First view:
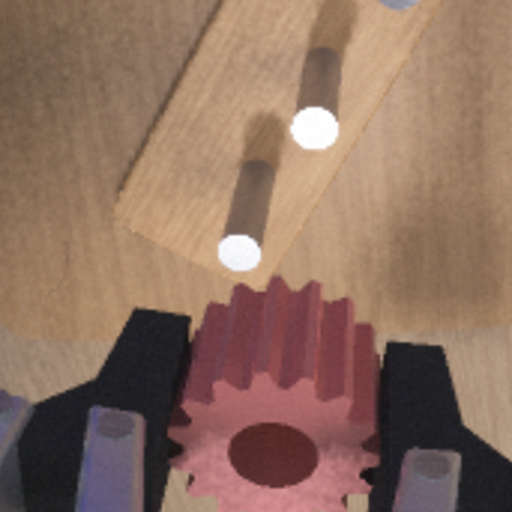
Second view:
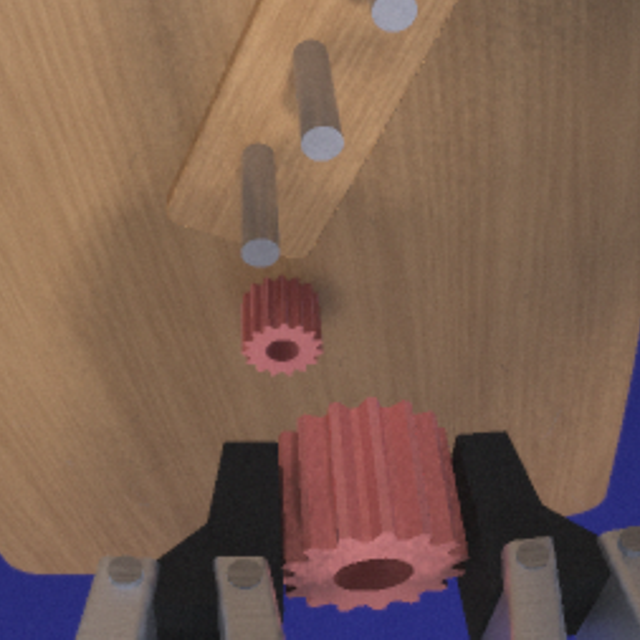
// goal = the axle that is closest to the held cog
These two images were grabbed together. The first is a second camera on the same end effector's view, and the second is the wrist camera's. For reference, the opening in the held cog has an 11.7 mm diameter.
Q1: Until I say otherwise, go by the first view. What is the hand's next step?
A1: It's lined up and straight, so slide it straight on.
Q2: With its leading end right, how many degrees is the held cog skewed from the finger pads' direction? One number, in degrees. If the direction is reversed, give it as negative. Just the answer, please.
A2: 0
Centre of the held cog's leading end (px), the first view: (285, 353)
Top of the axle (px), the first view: (314, 128)
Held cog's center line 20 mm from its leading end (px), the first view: (275, 438)
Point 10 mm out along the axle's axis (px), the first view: (312, 147)
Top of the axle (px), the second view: (322, 143)
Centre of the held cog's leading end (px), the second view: (360, 447)
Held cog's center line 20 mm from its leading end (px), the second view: (371, 554)
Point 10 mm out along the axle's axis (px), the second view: (325, 169)
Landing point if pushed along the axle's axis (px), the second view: (322, 144)
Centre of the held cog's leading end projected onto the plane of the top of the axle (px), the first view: (314, 128)
